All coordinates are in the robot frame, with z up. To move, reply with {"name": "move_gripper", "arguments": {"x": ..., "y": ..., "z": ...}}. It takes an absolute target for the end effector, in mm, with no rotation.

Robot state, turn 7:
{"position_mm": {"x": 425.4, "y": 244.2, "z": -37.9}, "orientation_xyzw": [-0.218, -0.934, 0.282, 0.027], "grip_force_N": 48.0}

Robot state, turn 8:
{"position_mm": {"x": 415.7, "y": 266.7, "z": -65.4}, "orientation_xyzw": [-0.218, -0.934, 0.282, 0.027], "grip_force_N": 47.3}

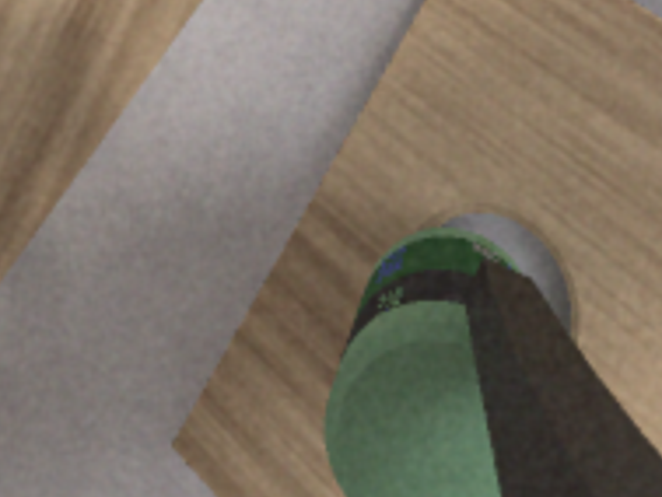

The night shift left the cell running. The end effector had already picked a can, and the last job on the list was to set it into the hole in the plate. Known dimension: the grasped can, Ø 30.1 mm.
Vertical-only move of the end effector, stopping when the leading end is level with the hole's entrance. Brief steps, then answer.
Now at {"x": 415.7, "y": 266.7, "z": -65.4}
Move by {"x": 0.0, "y": 0.0, "z": -9.3}
x: 415.7 + 0.0 = 415.7
y: 266.7 + 0.0 = 266.7
z: -65.4 - 9.3 = -74.7
Answer: {"name": "move_gripper", "arguments": {"x": 415.7, "y": 266.7, "z": -74.7}}

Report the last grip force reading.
47.3 N

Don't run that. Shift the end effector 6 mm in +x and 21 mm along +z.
{"name": "move_gripper", "arguments": {"x": 421.7, "y": 266.7, "z": -44.4}}

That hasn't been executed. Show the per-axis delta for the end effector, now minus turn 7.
{"x": -9.7, "y": 22.5, "z": -27.5}
